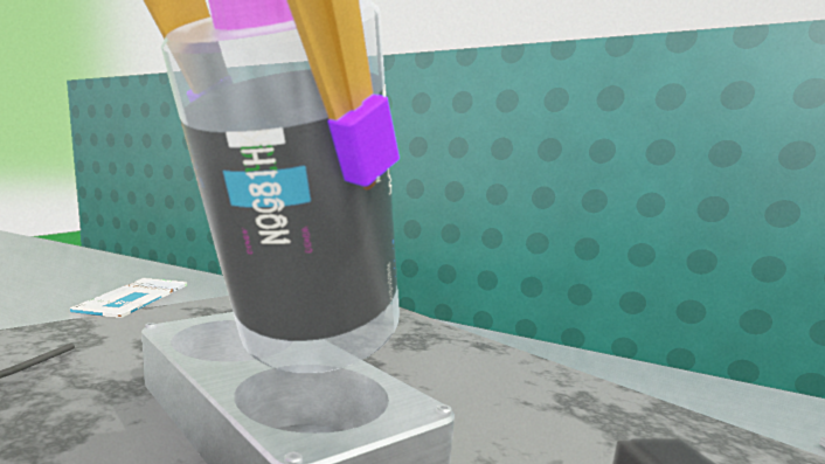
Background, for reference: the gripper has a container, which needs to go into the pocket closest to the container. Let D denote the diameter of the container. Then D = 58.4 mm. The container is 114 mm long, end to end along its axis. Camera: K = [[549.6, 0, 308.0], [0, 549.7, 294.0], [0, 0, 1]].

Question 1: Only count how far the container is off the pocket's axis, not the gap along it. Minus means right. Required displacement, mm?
2 mm

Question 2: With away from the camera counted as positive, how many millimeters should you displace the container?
2 mm

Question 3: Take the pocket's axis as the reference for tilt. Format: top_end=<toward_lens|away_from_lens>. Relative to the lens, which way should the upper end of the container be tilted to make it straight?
top_end=away_from_lens

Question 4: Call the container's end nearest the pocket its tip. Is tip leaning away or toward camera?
away

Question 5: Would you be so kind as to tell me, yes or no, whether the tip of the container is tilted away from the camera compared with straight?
Yes

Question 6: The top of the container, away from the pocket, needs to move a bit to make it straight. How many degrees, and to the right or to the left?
9° to the right

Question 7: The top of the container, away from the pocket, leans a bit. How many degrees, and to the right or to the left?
9° to the left

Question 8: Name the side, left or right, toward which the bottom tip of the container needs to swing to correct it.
left
